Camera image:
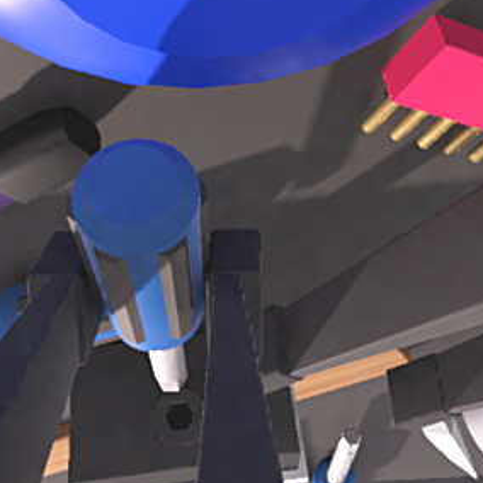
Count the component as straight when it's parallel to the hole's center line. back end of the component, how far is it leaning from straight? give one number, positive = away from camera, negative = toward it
-7°
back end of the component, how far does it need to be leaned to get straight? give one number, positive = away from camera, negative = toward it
+7°
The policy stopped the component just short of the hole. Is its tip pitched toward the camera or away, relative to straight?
Its tip is pitched away from the camera.
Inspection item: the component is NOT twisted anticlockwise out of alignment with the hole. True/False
True
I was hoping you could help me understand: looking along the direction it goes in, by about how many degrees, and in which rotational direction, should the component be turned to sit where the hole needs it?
7° counterclockwise
